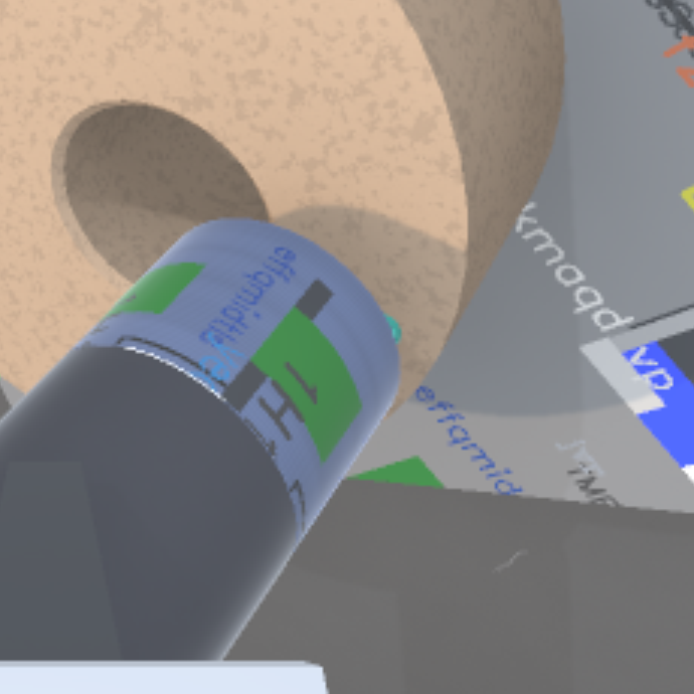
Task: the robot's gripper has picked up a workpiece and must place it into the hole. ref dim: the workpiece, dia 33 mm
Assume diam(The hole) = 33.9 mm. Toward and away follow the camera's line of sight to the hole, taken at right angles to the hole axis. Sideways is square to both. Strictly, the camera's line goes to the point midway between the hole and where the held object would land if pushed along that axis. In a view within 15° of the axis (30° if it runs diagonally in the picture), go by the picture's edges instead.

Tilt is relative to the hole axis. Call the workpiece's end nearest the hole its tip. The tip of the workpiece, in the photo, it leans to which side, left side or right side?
right
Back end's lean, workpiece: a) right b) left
b
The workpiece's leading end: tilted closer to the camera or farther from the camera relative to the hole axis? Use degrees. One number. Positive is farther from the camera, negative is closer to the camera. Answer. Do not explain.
-1
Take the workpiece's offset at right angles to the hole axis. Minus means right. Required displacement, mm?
21.4 mm
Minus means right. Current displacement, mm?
-21.4 mm
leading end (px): (276, 327)
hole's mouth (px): (158, 215)
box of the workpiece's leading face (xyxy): [166, 216, 401, 432]
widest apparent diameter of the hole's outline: 243 px
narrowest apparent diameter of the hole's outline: 164 px
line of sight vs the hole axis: 47°
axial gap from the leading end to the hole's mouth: 9.2 mm
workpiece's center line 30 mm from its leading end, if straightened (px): (157, 489)
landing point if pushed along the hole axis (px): (307, 286)
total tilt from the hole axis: 2°
